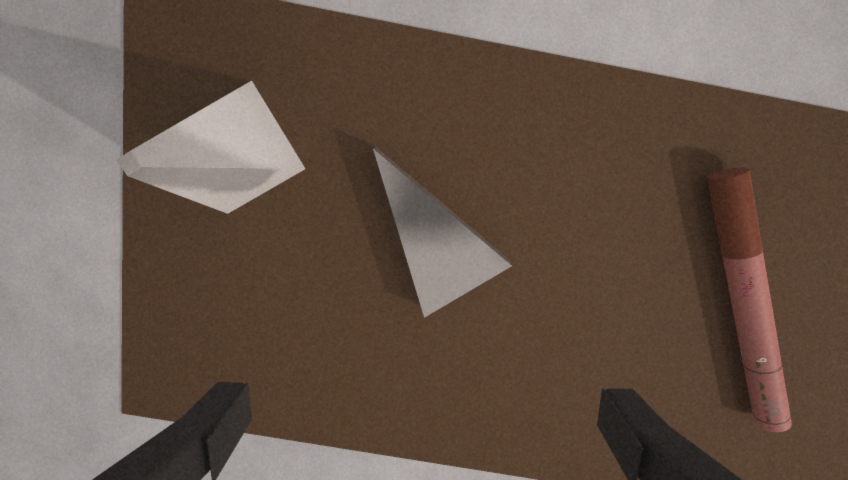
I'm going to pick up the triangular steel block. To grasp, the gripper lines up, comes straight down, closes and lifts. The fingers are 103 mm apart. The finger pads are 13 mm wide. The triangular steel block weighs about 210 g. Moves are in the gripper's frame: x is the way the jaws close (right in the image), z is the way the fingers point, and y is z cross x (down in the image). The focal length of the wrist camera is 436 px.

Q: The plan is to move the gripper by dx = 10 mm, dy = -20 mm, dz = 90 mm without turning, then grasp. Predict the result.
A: It's held firmly, and lifts cleanly.
